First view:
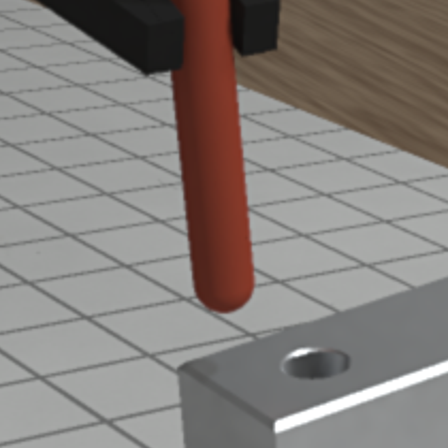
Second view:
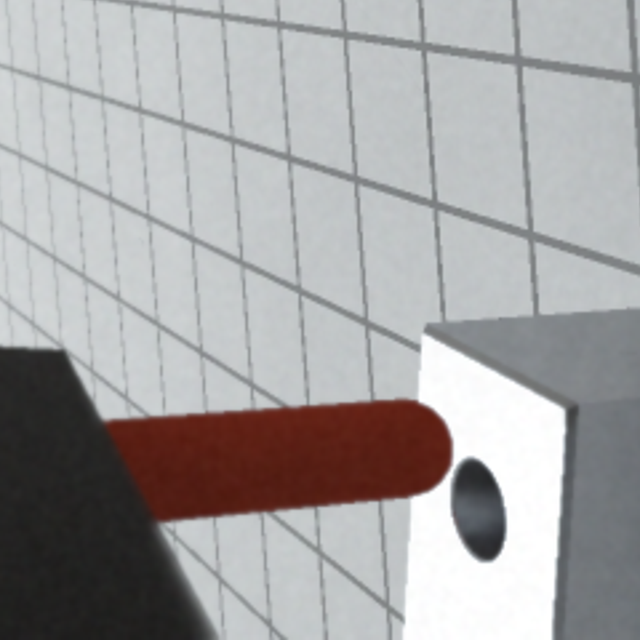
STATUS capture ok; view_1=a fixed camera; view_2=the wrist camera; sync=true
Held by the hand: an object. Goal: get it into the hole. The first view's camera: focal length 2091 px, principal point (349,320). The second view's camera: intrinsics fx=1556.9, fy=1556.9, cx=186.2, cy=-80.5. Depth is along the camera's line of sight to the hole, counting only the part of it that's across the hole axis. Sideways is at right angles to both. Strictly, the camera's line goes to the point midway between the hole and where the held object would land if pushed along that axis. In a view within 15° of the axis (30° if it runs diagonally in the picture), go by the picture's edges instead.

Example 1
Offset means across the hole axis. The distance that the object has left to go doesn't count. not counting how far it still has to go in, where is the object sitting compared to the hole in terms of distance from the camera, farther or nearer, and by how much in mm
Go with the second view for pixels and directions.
nearer, 8.3 mm
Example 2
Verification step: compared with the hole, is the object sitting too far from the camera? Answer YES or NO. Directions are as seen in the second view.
NO
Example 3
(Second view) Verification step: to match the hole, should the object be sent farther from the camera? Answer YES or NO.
YES
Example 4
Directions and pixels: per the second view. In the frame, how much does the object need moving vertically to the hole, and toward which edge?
5.0 mm, toward the bottom edge
